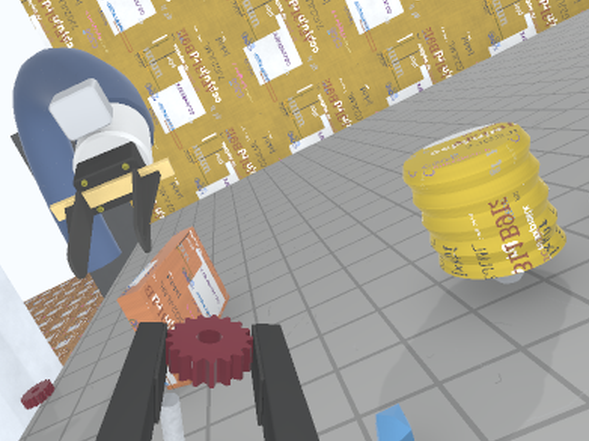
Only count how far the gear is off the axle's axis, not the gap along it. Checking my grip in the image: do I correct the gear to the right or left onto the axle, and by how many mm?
Left, 13 mm
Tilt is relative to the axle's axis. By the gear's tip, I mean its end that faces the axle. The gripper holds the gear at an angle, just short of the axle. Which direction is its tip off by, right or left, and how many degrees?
Left, 5.8 degrees
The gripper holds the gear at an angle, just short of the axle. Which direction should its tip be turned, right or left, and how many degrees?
Right, 5.8 degrees
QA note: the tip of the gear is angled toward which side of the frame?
Left
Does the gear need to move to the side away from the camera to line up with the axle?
No
